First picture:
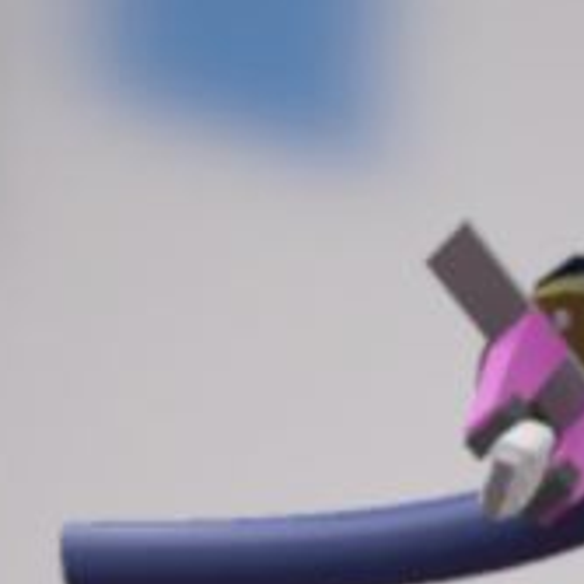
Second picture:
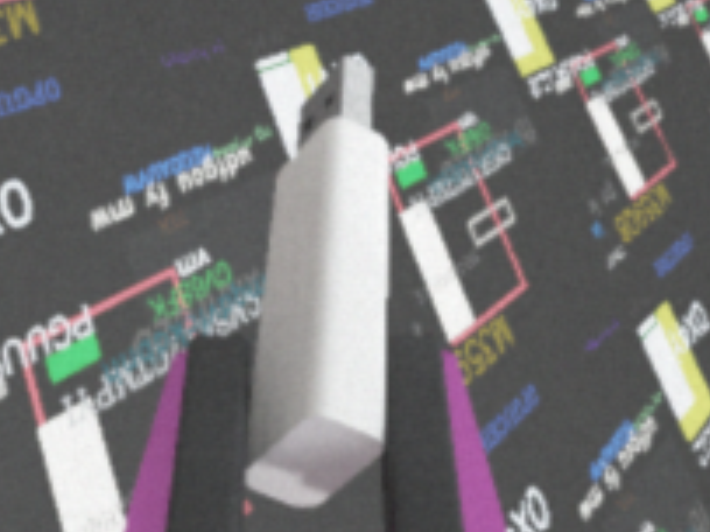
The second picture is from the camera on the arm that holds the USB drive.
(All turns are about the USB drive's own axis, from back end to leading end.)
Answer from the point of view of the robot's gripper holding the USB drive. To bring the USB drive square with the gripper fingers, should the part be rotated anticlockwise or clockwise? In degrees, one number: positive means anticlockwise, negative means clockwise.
31.5
